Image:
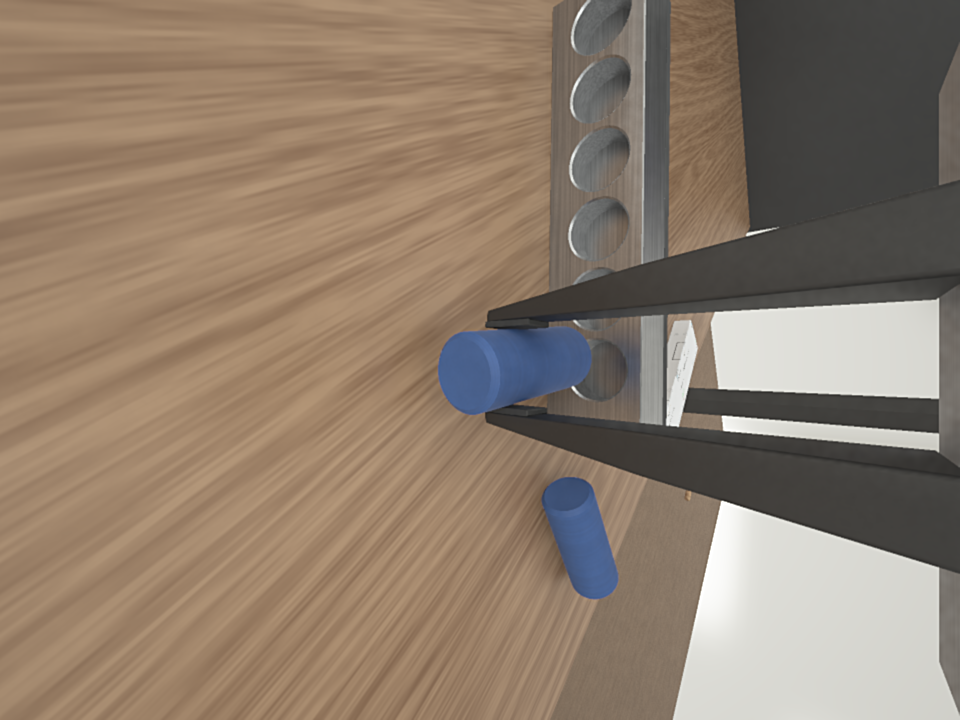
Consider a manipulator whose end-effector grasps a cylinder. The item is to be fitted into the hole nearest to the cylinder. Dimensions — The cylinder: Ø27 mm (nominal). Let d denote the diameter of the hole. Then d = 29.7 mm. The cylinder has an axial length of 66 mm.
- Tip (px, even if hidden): (564, 356)
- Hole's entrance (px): (595, 369)
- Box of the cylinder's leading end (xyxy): [542, 330, 589, 382]
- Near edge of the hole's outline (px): (625, 371)
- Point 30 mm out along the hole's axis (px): (565, 369)
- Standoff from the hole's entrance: 0.026 m
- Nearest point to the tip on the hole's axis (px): (570, 369)
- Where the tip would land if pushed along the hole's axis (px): (590, 358)

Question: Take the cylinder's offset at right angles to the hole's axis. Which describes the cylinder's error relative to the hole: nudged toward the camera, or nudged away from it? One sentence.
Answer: It's nudged away from the camera.

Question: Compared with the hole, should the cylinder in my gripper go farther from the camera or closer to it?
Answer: It should go closer to the camera.

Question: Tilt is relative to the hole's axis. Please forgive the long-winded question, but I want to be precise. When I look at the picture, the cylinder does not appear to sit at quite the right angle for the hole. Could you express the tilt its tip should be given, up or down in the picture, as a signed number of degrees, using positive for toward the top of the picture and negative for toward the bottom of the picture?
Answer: -6°
